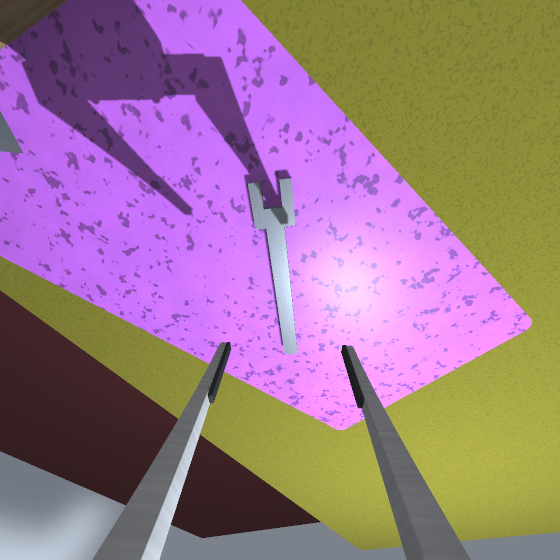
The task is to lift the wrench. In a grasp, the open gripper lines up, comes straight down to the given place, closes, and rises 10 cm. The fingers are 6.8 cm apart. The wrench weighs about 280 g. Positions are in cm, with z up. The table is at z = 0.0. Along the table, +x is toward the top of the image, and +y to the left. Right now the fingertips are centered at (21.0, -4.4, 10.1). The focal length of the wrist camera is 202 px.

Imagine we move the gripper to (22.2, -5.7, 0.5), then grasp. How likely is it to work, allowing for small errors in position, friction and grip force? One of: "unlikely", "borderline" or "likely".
likely

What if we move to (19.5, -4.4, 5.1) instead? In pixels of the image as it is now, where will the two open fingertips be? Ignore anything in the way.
(247, 315) and (325, 317)

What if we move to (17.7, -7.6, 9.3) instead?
(283, 371) and (377, 374)
